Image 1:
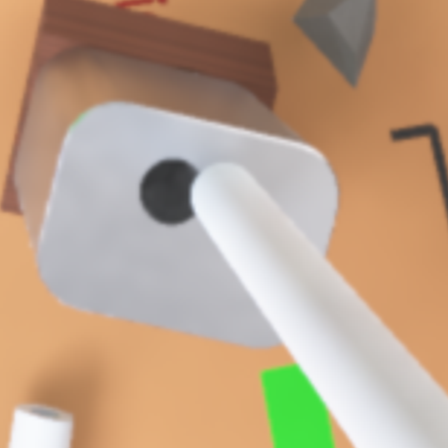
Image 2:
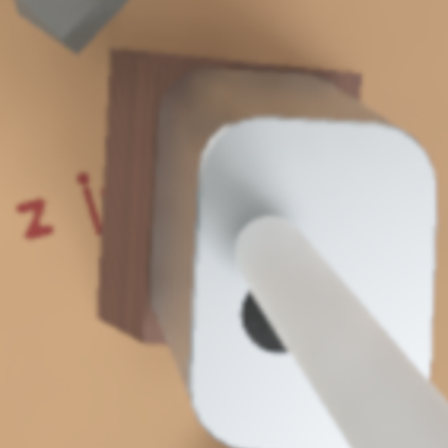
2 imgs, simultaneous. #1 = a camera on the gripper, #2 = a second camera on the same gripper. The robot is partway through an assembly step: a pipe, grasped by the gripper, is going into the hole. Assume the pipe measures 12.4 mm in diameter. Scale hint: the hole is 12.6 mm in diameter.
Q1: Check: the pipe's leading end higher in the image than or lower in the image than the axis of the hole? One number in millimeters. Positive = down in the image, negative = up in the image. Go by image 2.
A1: -10
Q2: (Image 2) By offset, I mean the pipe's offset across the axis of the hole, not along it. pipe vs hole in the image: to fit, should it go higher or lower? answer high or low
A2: low
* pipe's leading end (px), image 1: (224, 195)
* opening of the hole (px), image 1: (172, 191)
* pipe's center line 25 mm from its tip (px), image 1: (264, 247)
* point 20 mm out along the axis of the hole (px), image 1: (198, 231)
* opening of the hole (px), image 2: (278, 315)
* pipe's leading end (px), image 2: (272, 254)
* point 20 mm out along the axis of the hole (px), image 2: (309, 362)
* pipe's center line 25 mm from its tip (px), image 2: (310, 306)
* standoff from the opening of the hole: 0 mm
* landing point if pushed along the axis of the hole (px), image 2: (271, 254)
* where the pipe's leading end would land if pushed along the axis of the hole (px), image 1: (223, 195)
